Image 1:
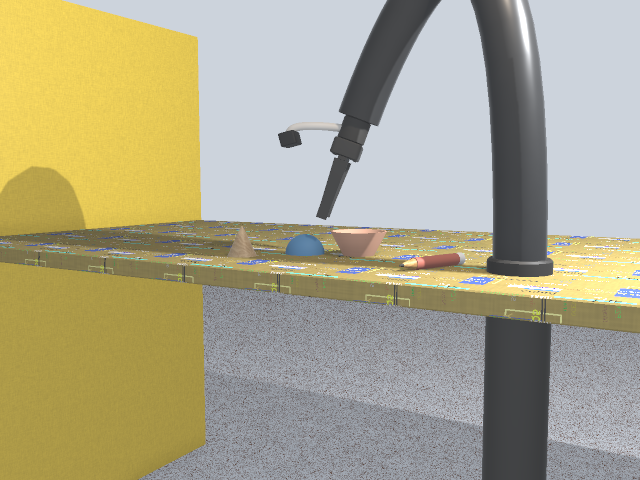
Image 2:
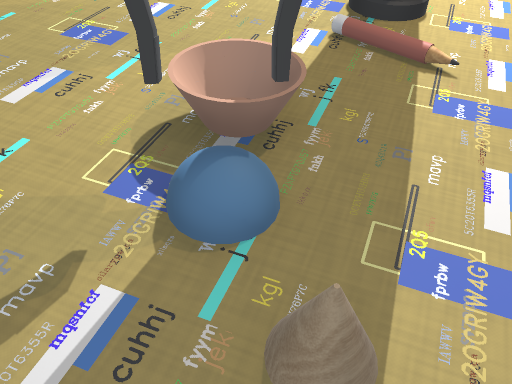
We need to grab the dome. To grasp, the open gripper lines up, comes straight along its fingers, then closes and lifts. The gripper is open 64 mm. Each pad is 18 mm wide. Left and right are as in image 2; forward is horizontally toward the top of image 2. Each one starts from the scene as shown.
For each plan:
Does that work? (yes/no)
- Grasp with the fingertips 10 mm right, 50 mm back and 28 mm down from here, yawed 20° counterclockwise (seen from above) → no
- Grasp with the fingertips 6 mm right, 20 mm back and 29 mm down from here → no
